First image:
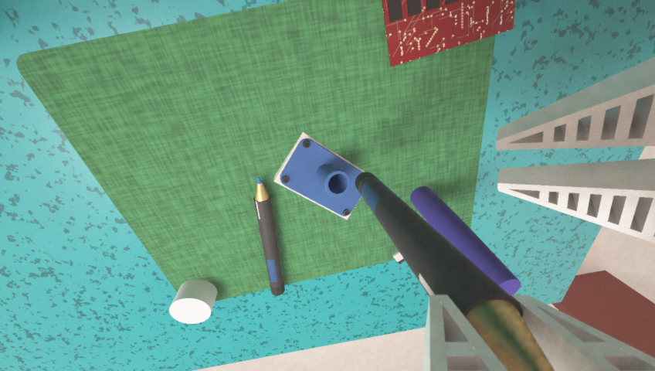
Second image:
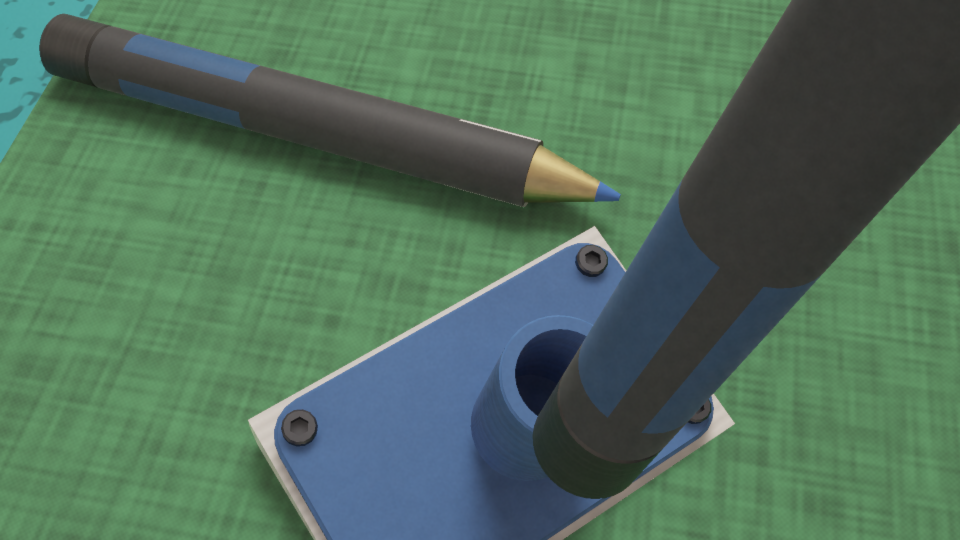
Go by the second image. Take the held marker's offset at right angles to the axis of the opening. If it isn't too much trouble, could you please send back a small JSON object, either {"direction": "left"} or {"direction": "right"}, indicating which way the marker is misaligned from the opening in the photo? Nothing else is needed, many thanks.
{"direction": "left"}
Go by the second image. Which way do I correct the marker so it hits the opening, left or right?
right
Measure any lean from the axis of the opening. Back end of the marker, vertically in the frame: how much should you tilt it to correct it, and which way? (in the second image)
11°, down
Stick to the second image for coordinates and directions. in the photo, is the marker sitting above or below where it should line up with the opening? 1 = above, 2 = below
2
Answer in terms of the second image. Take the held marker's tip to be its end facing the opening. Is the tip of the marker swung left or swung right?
It's swung left.
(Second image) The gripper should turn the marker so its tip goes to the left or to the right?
So the tip goes to the right.
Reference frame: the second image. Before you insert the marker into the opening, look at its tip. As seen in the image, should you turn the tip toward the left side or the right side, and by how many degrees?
The right side, 4 degrees
